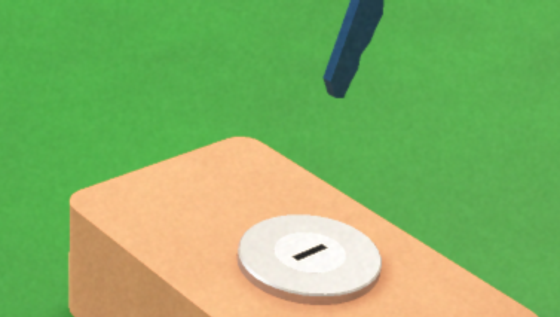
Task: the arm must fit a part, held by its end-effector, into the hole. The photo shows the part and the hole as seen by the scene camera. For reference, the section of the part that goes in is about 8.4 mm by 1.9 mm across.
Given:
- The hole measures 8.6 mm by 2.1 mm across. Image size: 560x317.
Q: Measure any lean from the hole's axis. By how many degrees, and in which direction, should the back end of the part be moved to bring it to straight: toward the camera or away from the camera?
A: 12°, toward the camera
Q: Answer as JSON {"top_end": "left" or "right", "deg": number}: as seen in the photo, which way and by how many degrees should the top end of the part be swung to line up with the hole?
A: {"top_end": "left", "deg": 11}
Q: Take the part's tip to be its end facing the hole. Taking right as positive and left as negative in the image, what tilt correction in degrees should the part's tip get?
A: 11°
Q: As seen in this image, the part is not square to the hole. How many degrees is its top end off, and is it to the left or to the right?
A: 11 degrees, to the right
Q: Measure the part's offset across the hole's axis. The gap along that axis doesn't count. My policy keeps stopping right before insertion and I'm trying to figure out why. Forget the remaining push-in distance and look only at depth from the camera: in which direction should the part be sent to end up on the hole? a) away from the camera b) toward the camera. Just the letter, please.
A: a
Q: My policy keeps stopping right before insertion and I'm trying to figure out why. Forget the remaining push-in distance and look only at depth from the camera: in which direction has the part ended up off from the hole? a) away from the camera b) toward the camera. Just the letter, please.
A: b
